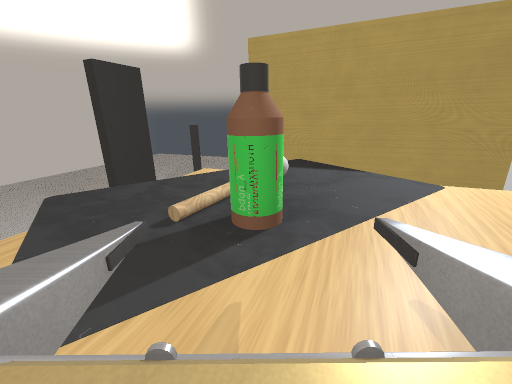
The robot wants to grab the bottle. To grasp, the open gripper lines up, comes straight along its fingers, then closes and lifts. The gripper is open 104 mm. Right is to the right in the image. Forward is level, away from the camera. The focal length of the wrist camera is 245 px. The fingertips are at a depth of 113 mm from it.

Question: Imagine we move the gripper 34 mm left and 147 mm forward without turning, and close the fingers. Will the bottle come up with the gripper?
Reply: No
